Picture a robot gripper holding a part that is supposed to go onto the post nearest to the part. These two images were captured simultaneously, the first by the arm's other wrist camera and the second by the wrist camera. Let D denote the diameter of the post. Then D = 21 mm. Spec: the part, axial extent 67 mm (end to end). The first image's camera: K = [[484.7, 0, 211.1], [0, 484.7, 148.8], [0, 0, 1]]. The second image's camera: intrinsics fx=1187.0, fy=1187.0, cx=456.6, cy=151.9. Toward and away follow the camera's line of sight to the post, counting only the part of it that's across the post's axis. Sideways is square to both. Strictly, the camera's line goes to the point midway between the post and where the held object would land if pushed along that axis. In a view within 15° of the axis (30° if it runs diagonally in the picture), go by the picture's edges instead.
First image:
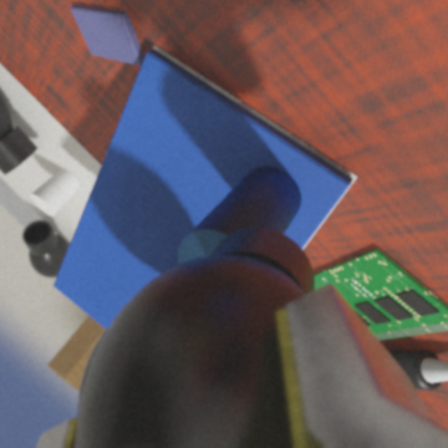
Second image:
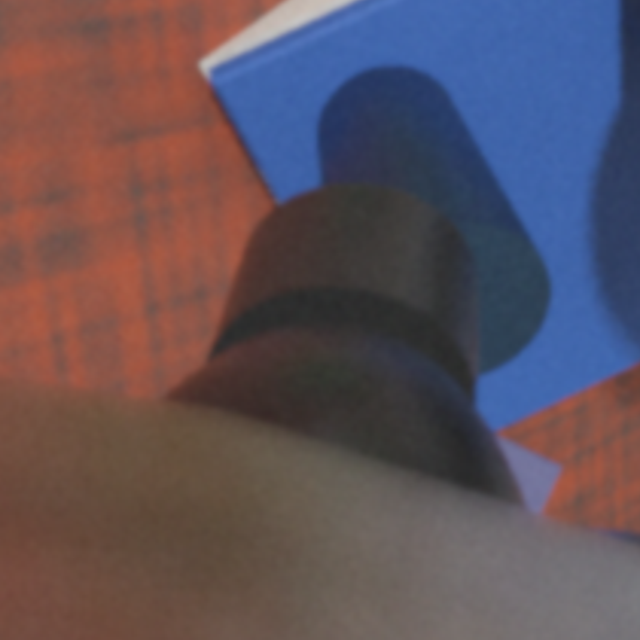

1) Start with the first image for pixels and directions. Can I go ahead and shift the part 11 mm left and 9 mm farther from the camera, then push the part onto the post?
No. Swing the part's tail end 2.3° left and 15.5° farther from the camera, pivoting on its leading end. Then make that move, and slide it straight on.
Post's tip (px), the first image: (214, 267)
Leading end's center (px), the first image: (260, 279)
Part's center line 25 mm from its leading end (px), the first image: (239, 330)
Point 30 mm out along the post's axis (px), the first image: (152, 345)
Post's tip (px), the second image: (462, 305)
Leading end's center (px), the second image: (360, 283)
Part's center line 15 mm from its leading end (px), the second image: (343, 379)
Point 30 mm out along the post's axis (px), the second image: (540, 488)
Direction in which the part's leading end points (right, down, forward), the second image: [0.04, -0.50, 0.87]
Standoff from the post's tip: 4 mm
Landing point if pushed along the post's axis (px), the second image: (354, 265)
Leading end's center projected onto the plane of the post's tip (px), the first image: (265, 271)
